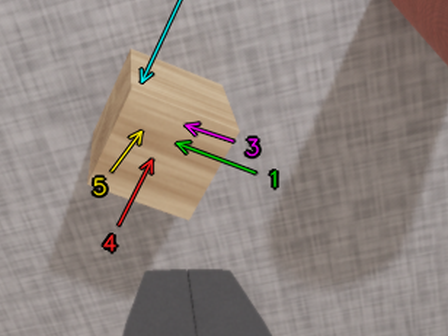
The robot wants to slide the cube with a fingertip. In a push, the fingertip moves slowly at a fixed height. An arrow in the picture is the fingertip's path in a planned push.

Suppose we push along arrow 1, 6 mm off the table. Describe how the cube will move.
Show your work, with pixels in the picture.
The push goes from (255, 172) to (177, 143).
In the picture, it goes mostly left.
The center of mass is at (158, 131). Projected to the push's height, it's at (157, 113).
The push's line passes below the center of mass.
Pushing left, below the center of mass, turns it clockwise.
Answer: It slides, and turns clockwise by about 25° (seen from above).
